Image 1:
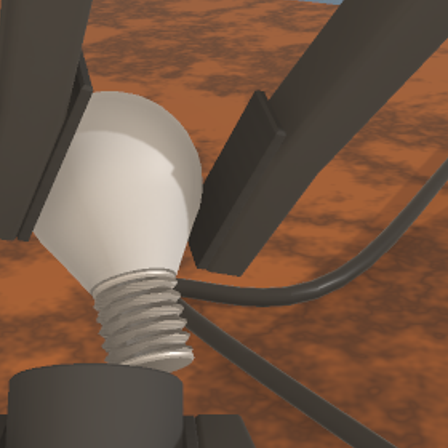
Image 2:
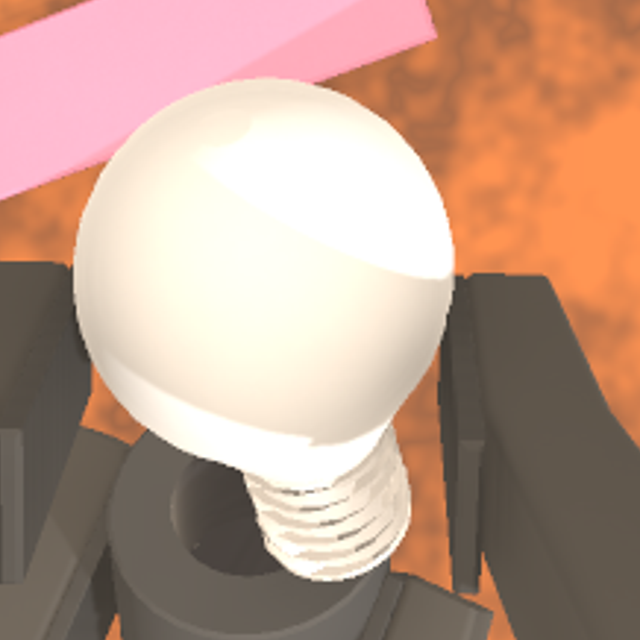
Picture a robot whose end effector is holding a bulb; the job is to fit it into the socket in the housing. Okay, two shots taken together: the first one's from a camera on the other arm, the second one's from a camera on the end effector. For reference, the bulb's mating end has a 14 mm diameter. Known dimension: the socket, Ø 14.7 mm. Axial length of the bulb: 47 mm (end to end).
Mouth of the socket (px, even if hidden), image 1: (96, 381)
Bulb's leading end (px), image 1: (152, 369)
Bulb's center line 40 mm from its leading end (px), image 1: (101, 139)
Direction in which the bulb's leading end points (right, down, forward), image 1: [0.21, 0.92, -0.34]
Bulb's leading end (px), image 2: (338, 517)
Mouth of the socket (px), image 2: (251, 502)
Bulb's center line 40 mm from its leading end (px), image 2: (242, 192)
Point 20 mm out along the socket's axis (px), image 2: (246, 368)
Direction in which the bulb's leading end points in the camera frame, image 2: [0.17, 0.82, 0.54]
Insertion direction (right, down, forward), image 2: [-0.03, 0.79, 0.62]
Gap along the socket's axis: 2.1 mm
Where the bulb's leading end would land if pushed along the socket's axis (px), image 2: (338, 530)
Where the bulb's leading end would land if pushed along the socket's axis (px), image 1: (152, 383)
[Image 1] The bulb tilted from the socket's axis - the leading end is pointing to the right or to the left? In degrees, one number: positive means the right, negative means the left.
13
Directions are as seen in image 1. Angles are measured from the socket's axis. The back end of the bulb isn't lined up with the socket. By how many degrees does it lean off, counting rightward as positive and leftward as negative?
-13°
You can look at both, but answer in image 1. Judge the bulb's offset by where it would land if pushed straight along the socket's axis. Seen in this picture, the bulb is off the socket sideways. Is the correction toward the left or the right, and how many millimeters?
Toward the left, 8.5 mm
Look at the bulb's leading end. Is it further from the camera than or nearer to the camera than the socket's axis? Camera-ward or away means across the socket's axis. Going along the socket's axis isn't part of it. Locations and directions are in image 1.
Further
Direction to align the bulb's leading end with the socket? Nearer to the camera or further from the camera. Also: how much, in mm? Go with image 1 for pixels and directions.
Nearer, 0.9 mm
